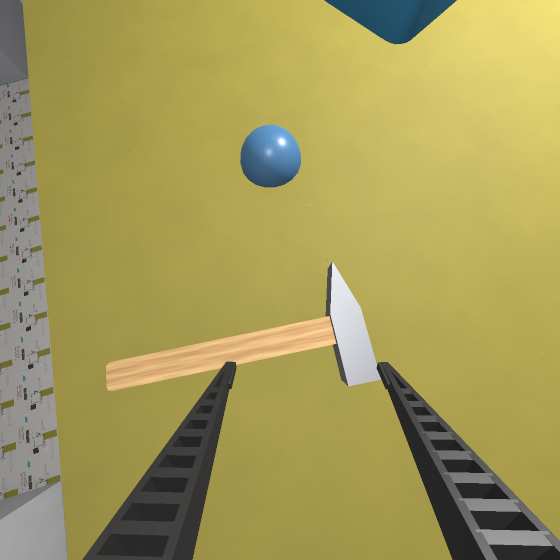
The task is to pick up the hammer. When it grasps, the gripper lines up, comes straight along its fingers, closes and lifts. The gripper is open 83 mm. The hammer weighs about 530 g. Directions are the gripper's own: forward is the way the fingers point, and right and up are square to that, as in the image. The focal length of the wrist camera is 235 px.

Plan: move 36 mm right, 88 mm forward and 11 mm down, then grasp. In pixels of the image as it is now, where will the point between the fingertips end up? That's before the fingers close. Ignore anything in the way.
[337, 300]

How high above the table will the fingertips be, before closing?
11 mm

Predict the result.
It's held firmly, and lifts cleanly.

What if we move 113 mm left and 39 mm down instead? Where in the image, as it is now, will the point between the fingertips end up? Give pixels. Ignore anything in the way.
[138, 405]

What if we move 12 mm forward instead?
[304, 349]

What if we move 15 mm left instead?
[280, 364]

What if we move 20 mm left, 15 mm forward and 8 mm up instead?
[273, 337]

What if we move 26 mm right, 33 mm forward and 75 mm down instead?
[331, 398]

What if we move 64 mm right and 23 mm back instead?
[439, 402]

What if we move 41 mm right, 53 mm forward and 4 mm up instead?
[353, 308]
